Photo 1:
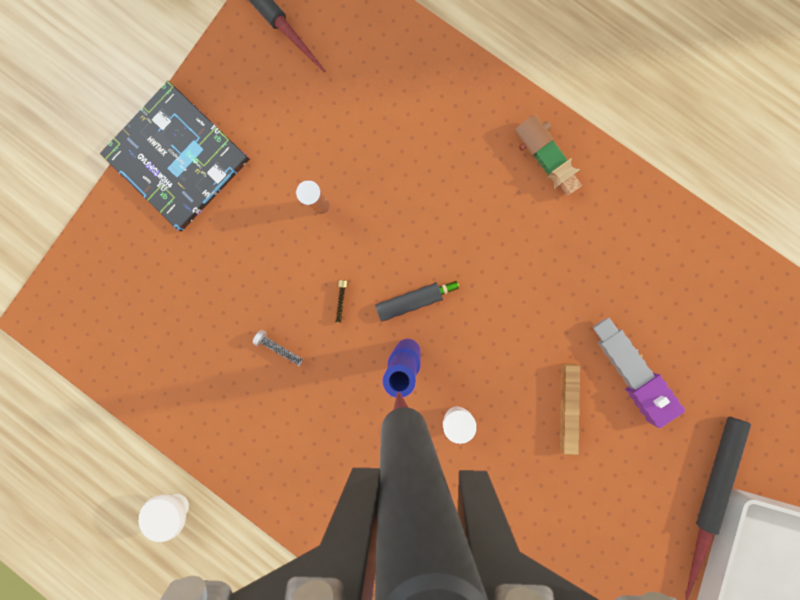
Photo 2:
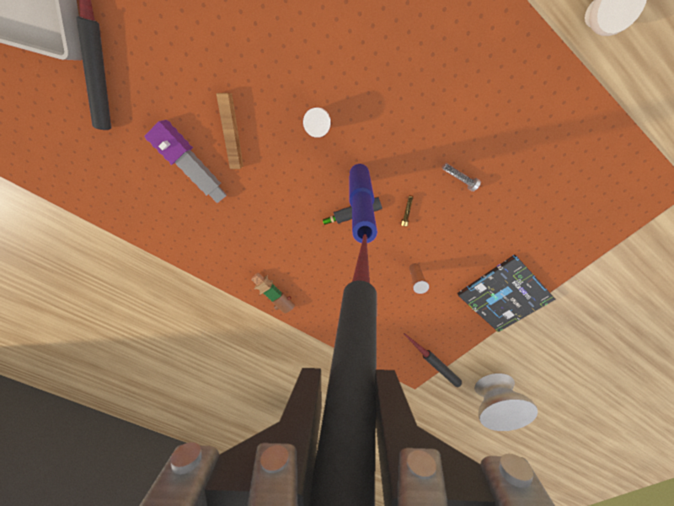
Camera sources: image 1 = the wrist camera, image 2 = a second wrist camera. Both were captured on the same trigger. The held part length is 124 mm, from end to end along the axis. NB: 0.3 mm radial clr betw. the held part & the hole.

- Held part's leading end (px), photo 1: x=398, y=394
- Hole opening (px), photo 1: x=399, y=381
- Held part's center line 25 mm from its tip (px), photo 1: x=401, y=409
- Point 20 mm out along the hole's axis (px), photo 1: x=396, y=390
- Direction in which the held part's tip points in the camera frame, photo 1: [-0.04, 0.01, 1.00]
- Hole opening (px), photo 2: x=364, y=232
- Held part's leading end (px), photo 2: x=365, y=235
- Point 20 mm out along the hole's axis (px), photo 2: x=366, y=250
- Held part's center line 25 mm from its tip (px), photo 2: x=362, y=261
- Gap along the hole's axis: 10.3 mm
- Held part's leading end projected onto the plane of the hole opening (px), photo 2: x=364, y=227
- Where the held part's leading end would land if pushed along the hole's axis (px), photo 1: x=400, y=389
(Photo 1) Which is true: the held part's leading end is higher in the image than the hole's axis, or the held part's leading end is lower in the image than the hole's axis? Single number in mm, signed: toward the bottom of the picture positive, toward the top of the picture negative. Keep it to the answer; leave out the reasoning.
3.2
